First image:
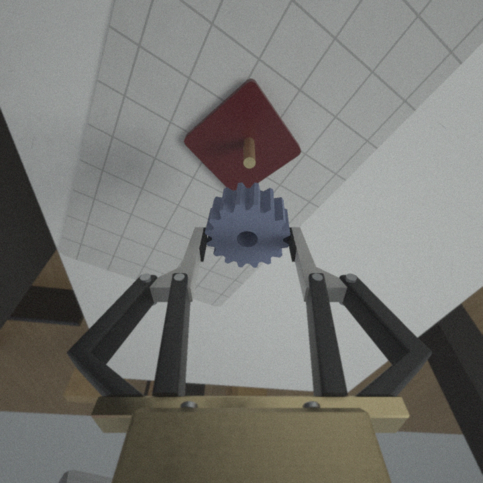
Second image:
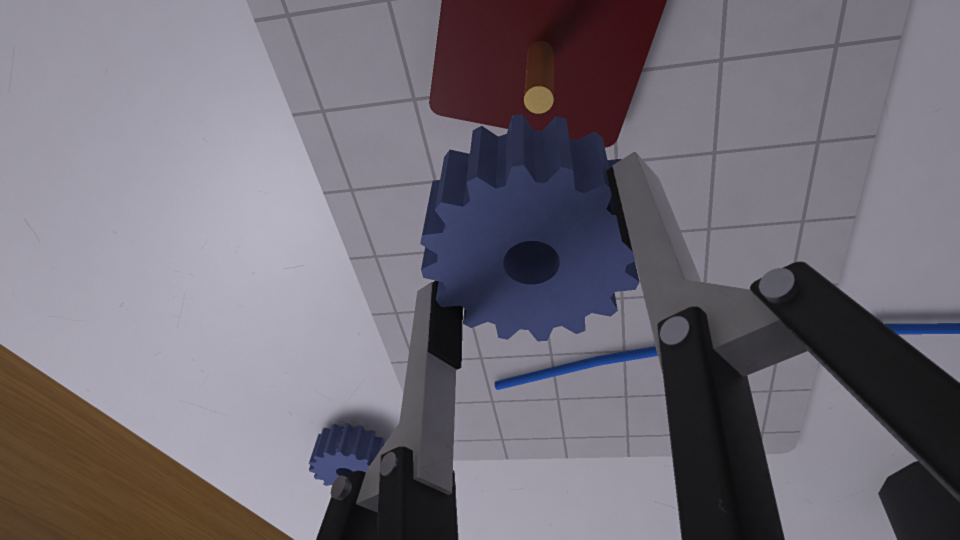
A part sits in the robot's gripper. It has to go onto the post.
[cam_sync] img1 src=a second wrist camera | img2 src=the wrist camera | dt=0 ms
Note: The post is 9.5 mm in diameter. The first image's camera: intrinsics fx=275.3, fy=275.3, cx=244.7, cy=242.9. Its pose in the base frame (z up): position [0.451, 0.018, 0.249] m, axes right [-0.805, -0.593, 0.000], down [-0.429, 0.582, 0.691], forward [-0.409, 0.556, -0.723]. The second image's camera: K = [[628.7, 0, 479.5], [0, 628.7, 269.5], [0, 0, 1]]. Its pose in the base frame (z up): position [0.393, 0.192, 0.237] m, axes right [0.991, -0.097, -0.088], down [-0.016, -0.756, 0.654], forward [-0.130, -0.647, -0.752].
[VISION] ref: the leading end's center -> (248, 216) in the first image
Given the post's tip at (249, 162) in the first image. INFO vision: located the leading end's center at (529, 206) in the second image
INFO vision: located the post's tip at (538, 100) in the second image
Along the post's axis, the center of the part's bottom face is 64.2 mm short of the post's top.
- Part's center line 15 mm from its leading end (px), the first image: (247, 231)
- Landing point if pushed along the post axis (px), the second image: (535, 90)
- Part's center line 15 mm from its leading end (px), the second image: (530, 244)
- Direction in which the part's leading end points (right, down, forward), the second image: [0.04, -0.64, 0.77]
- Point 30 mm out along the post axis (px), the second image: (536, 147)
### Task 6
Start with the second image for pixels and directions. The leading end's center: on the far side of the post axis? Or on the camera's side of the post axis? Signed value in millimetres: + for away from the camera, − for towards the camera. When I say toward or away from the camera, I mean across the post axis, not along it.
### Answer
-3.2
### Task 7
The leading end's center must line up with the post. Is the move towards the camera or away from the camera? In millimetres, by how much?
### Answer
3.2 mm away
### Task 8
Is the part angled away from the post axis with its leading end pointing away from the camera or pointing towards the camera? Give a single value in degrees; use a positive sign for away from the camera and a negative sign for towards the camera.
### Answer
1
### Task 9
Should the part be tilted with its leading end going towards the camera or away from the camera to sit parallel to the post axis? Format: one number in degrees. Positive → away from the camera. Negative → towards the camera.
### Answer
-1
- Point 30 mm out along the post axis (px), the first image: (250, 183)
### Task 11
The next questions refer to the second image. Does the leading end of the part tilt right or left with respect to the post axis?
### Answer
Left
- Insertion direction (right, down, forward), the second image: [0.09, -0.65, 0.75]
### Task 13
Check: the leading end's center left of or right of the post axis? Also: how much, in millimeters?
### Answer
1.1 mm left
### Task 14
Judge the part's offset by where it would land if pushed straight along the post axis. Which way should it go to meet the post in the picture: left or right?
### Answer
Right
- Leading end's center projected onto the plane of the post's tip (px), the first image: (247, 166)
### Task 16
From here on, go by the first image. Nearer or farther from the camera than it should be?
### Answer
farther
